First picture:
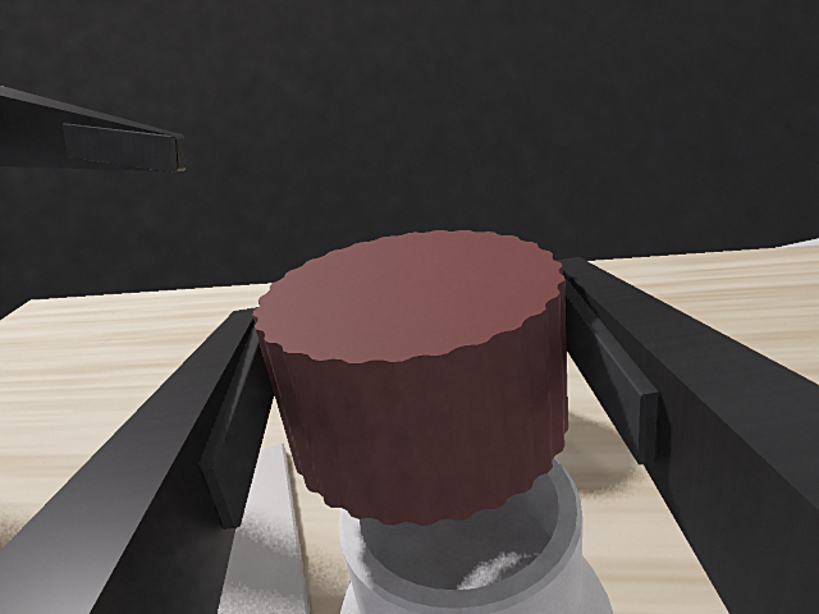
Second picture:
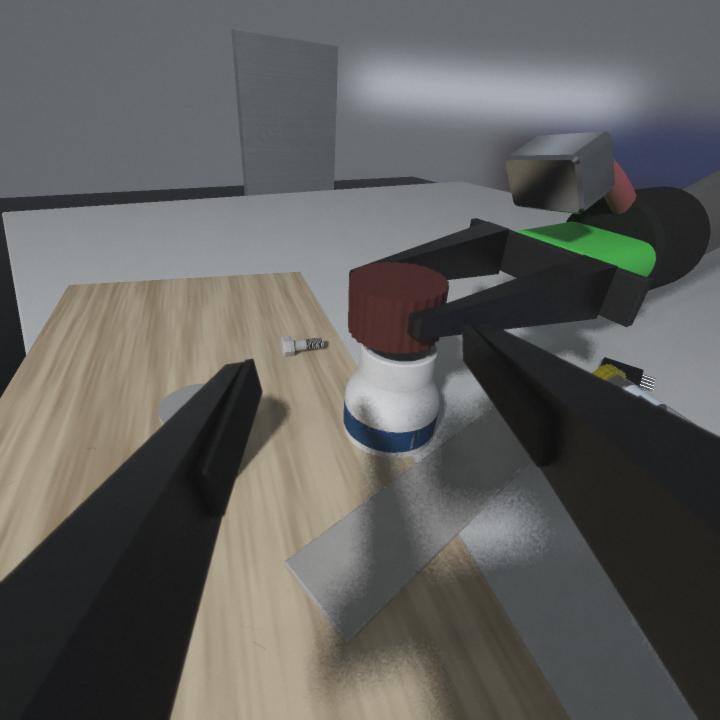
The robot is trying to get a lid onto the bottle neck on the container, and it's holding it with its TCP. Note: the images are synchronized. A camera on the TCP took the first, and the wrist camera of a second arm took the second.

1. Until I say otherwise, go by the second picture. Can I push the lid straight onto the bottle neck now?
Not yet. Shift the lid 3.5 mm right and 6.2 mm farther from the camera. Then guide it straight on.
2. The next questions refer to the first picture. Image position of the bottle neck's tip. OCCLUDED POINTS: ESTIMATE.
[456, 500]
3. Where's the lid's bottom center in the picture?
[427, 420]
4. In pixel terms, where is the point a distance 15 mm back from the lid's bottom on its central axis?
[415, 340]
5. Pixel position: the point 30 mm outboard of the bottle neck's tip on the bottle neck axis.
[435, 344]
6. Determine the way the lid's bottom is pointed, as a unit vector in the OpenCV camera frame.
[0.14, 0.89, 0.43]
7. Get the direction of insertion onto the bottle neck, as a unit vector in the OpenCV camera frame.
[0.13, 0.88, 0.46]
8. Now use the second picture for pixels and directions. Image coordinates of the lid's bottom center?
[394, 328]
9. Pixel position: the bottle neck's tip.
[399, 344]
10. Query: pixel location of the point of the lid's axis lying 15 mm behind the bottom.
[397, 299]
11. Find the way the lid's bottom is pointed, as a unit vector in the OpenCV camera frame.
[-0.04, 0.83, 0.56]
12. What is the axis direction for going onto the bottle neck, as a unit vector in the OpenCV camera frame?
[-0.07, 0.84, 0.54]
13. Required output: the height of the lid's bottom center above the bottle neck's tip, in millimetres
11.8
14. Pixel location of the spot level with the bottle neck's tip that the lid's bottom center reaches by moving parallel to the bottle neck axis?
[391, 349]
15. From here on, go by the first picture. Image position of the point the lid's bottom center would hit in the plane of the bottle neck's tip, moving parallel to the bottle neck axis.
[436, 474]
